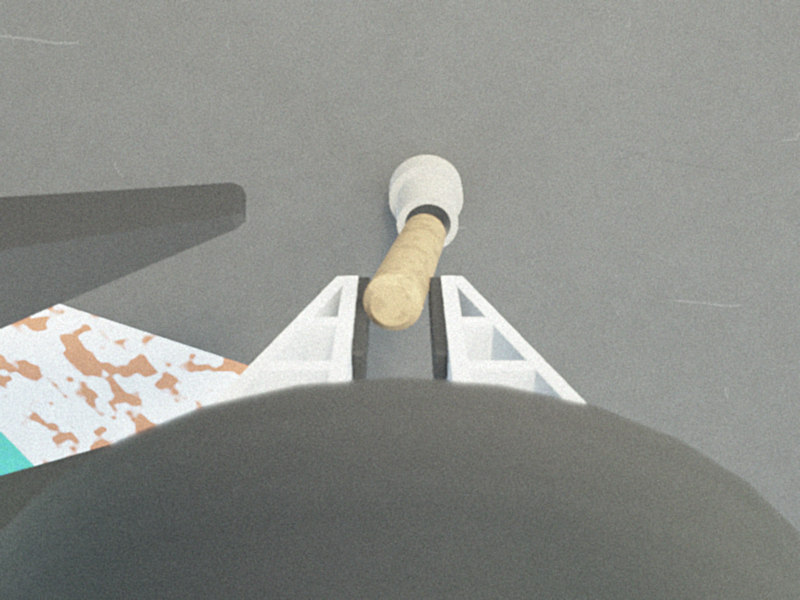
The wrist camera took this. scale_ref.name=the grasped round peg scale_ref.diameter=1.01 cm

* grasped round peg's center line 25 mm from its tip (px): (412, 259)
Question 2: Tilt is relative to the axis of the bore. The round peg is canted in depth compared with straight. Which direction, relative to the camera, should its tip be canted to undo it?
Toward the camera
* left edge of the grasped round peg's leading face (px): (408, 234)
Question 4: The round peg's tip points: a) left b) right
b
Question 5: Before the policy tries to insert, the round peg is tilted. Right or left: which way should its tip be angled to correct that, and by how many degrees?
Left, 6 degrees
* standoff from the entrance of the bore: 4.5 mm
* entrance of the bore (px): (427, 224)
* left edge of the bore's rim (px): (404, 226)
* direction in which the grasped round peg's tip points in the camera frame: [0.13, -0.29, 0.95]
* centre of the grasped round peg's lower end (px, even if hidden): (424, 234)
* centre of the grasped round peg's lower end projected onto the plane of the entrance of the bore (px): (423, 225)
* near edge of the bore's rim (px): (426, 203)
